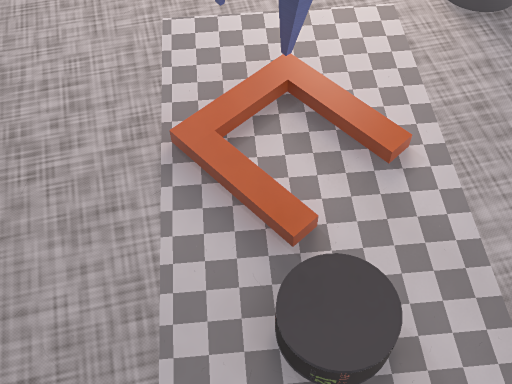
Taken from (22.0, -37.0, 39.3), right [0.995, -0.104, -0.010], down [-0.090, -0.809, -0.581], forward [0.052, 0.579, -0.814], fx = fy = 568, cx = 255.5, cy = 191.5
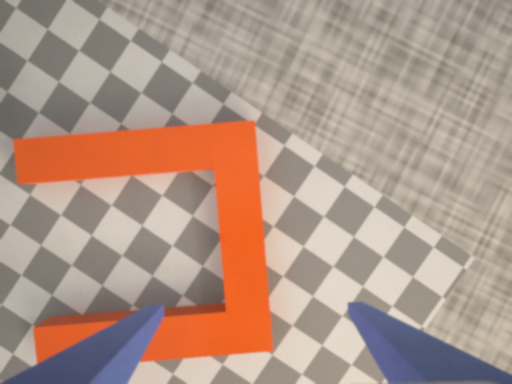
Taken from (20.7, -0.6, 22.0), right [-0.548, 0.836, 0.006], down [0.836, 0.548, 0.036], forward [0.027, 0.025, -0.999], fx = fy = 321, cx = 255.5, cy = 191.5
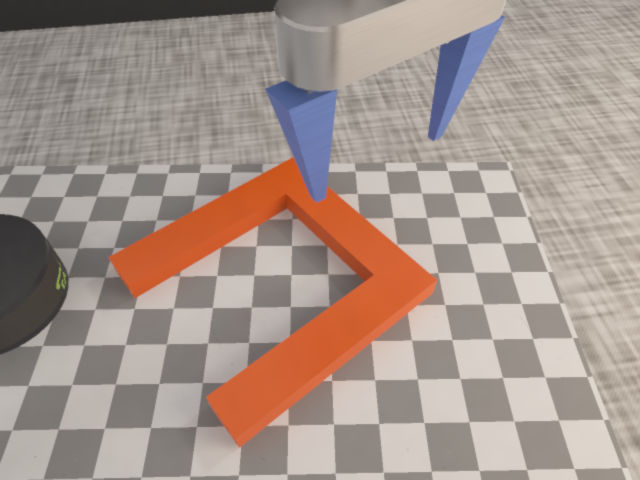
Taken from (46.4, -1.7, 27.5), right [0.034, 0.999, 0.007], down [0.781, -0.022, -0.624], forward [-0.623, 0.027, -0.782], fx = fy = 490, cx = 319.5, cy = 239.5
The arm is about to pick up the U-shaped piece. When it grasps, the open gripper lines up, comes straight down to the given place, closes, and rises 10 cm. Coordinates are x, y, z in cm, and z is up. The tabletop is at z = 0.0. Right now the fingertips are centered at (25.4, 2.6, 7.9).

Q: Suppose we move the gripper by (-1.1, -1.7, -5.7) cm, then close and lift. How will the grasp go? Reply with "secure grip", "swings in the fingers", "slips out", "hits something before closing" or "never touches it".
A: never touches it
